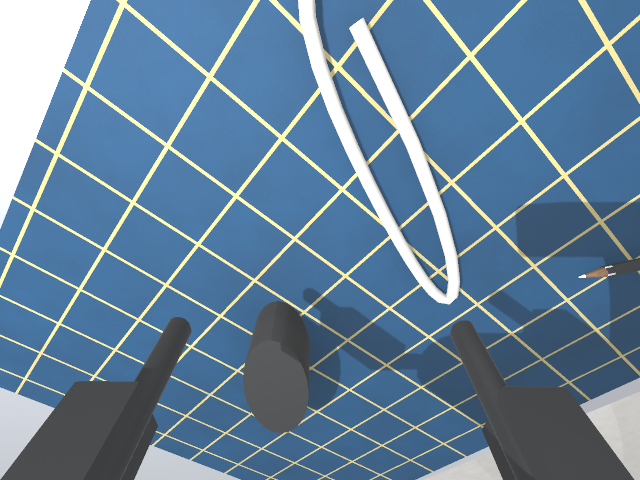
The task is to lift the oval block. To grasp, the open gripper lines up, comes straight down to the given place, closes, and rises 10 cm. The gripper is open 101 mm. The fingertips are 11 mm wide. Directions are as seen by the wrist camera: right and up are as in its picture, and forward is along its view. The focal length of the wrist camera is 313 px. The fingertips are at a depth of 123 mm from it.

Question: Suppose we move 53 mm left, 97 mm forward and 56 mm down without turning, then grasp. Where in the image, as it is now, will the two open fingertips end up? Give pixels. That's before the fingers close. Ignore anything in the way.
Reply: [174, 366] and [317, 367]

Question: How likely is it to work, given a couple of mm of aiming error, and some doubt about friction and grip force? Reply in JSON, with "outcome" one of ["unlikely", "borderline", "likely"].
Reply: {"outcome": "likely"}
